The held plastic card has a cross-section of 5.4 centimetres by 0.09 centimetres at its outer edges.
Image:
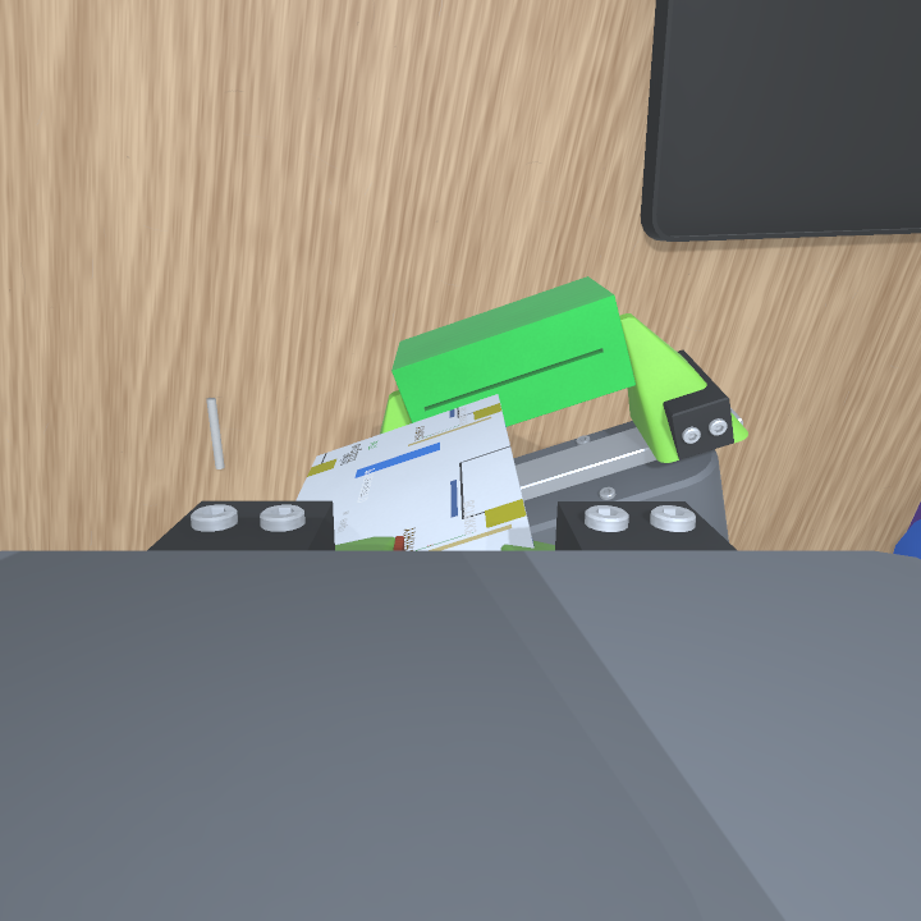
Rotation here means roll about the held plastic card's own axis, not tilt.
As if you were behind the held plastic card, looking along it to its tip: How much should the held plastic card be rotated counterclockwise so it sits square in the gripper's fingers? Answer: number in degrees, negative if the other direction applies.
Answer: -20

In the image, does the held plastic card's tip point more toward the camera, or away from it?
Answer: Away
